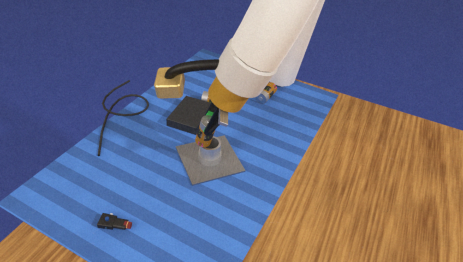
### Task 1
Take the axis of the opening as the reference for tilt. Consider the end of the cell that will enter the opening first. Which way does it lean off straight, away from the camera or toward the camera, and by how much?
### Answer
Away from the camera, 9°
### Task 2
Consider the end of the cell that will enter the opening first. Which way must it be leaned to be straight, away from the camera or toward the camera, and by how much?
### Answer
Toward the camera, 9°
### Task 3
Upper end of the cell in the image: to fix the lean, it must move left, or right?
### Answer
left
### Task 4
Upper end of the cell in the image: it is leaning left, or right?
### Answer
right
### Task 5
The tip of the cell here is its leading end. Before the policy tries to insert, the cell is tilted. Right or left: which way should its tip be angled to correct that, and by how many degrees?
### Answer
Right, 11 degrees
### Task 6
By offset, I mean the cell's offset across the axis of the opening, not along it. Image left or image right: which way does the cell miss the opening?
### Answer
Image left
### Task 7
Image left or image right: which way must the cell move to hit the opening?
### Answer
Image right
